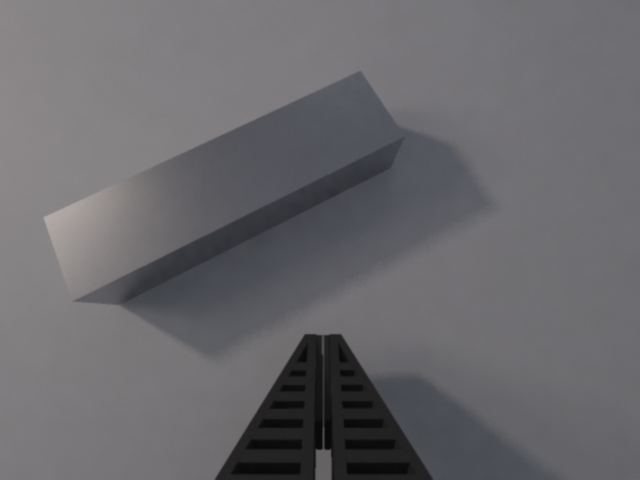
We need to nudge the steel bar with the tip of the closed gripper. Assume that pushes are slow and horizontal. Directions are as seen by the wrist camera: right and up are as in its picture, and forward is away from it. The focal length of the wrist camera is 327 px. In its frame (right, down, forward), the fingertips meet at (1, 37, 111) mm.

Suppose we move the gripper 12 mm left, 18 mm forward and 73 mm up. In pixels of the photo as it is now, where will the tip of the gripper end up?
(291, 150)

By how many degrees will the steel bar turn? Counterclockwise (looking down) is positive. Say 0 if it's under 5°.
24

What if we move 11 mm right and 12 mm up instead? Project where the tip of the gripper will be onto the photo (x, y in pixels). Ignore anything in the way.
(355, 315)

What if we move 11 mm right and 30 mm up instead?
(356, 261)

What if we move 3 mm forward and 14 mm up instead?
(322, 307)
